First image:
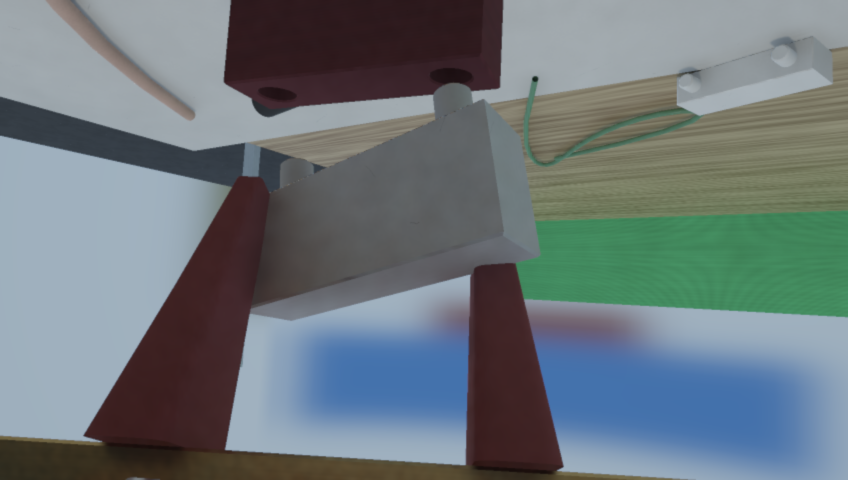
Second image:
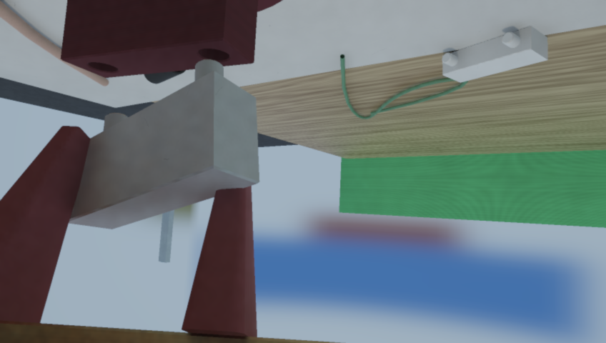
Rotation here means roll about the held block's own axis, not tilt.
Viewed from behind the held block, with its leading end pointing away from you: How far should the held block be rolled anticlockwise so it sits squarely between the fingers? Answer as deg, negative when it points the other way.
-32.0
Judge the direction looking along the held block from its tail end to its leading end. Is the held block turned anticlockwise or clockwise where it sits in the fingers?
Anticlockwise
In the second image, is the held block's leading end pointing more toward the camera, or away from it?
Away
